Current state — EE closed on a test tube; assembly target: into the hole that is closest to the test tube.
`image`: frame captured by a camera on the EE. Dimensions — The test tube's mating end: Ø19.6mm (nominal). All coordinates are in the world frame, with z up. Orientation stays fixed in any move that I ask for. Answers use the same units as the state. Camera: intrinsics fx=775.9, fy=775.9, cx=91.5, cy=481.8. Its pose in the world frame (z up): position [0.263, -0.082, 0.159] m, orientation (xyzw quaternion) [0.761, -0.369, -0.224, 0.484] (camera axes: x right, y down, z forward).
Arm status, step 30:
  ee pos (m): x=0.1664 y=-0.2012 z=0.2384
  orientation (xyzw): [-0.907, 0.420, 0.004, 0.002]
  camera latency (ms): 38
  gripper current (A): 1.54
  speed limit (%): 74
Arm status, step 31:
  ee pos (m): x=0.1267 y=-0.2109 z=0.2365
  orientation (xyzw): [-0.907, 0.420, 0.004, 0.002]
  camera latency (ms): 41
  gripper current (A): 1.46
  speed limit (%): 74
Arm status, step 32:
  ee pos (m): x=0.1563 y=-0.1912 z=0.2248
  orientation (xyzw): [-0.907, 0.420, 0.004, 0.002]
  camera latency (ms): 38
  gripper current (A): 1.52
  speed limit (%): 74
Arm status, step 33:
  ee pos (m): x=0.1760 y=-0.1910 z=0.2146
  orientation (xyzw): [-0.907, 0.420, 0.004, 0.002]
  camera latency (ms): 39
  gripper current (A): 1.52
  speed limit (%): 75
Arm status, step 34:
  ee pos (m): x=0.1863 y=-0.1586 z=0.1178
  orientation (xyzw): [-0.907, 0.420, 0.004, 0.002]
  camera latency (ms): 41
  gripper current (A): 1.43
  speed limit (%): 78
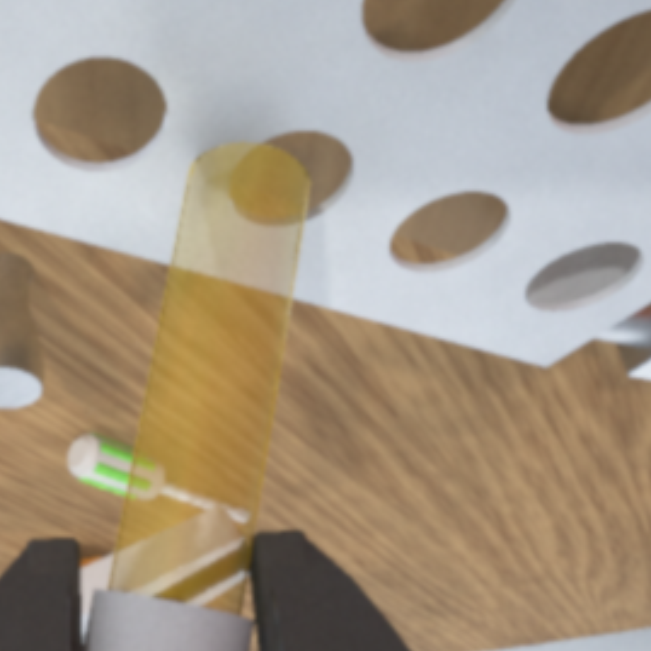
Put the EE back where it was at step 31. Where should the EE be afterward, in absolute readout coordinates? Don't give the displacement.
x=0.1267 y=-0.2109 z=0.2365
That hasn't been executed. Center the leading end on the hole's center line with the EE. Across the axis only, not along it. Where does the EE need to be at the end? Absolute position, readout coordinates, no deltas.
x=0.1871 y=-0.1691 z=0.1178
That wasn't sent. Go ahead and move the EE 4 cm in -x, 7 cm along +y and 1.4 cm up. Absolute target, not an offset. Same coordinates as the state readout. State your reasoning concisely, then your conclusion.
Now at x=0.1863 y=-0.1586 z=0.1178
Move by x=-0.0400 y=0.0700 z=0.0140
x: 0.1863 - 0.0400 = 0.1463
y: -0.1586 + 0.0700 = -0.0886
z: 0.1178 + 0.0140 = 0.1318
Answer: x=0.1463 y=-0.0886 z=0.1318
